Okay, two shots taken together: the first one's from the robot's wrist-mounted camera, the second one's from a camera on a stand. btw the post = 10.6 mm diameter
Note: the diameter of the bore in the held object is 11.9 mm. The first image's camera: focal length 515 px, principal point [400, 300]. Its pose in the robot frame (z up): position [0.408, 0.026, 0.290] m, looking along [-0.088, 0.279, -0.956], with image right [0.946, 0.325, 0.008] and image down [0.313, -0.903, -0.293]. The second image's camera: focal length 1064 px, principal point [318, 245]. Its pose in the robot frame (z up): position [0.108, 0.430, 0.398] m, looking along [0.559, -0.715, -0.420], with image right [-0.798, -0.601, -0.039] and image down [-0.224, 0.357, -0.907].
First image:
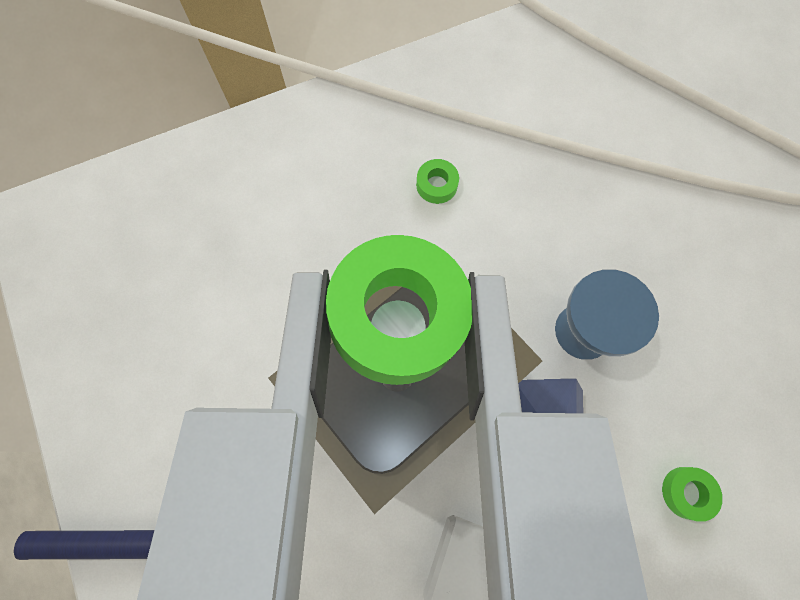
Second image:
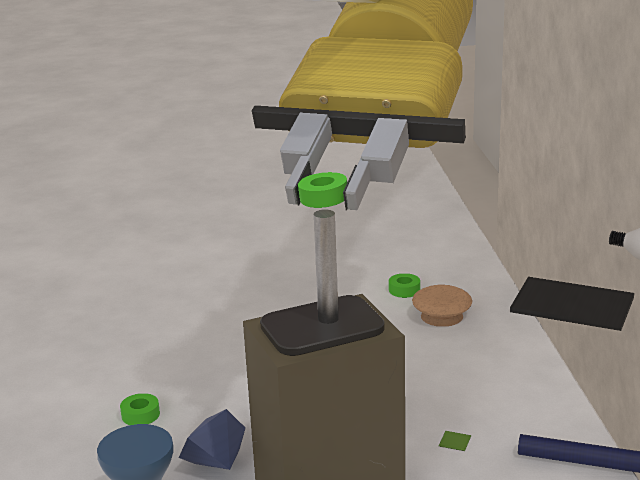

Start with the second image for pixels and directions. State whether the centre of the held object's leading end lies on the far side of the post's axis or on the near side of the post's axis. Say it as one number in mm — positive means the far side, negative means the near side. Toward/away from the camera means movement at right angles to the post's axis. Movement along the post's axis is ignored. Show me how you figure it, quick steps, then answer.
The second image: leading end at [324, 198], post at [324, 213]
The first image: leading end at [396, 317], post at [398, 326]
Let g be the gap along the axis, d the offset away from the second image's camera, and s the offset to the right in the second image
s ≈ 0.5 mm
In the second image it looks 7.5 mm out along the axis: 0.92 g + 0.39 d = 7.5
In the first image it looks 1.6 mm out along the axis: 0.24 g - 0.91 d - 0.32 s = 1.6
Solving: g = 8.1 mm, d = 0.2 mm
=> 0.2
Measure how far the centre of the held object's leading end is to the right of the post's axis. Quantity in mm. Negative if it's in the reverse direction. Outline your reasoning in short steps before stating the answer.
Leading end at [324, 198], post at [324, 213]
Gap along the axis ≈ 8.1 mm
Pushed straight on, it lands at [325, 213]
Its miss has a component of 1.0 px right
Scale that way ≈ 2.04 px/mm
Offset = 1.0 / 2.04 = 0.5 mm
=> 0.5
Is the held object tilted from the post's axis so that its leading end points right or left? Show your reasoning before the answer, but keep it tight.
Leading end at [324, 198]
10 mm back along its center line: [322, 179]
If it were straight, that would be at [323, 179]
The difference has a component of 1.8 px left
At about 2.07 px/mm, that's 1.8 / 2.07 = 0.9 mm
Its rear end leans asin(0.9 / 10) = 5° that way, so its leading end points right
=> Right
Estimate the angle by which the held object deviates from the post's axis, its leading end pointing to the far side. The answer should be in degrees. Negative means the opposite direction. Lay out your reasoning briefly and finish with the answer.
Leading end at [324, 198]
10 mm back along its center line: [322, 179]
If it were straight, that would be at [323, 179]
The difference has a component of 0.0 px to the far side
At about 0.75 px/mm, that's 0.0 / 0.75 = 0.0 mm
Its rear end leans asin(0.0 / 10) = 0° that way
=> 0
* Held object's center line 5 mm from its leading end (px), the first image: [398, 309]
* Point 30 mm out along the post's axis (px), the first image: [399, 273]
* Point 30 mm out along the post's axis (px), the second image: [321, 156]
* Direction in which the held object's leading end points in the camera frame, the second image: [0.13, 0.90, 0.41]
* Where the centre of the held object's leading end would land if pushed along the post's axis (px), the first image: [396, 328]
